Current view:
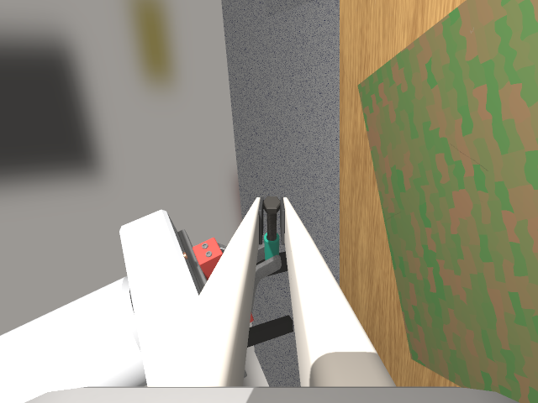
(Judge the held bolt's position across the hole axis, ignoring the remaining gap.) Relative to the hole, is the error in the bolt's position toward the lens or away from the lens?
Toward the lens
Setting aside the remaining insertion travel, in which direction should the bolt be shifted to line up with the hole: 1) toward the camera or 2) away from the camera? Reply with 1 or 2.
2
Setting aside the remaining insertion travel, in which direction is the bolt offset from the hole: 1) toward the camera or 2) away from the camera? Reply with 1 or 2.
1
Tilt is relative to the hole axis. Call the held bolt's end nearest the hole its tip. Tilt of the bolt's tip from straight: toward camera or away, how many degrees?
Away, 7°
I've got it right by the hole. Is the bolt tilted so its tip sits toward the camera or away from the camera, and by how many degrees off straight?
Tip away from the camera, 7°
